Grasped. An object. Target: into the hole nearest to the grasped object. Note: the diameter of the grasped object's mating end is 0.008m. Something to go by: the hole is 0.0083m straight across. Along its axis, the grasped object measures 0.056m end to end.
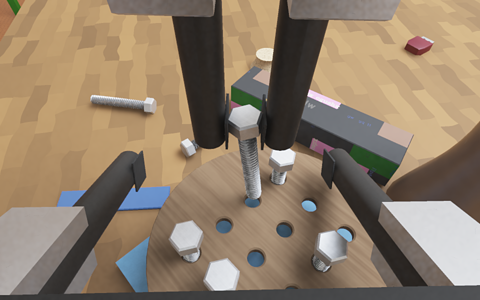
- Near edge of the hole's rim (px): [251, 207]
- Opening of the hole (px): [252, 200]
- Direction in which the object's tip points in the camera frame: [0.10, 0.63, 0.77]
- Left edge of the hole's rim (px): [244, 199]
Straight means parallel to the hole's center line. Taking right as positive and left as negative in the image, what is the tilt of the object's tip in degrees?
7°
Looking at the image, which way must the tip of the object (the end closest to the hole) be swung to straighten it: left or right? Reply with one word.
left
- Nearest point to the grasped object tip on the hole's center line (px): [253, 194]
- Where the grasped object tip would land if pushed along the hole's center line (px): [253, 198]
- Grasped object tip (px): [253, 193]
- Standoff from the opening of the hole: 6.0 mm
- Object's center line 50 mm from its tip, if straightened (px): [260, 127]
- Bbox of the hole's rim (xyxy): [244, 193, 260, 207]
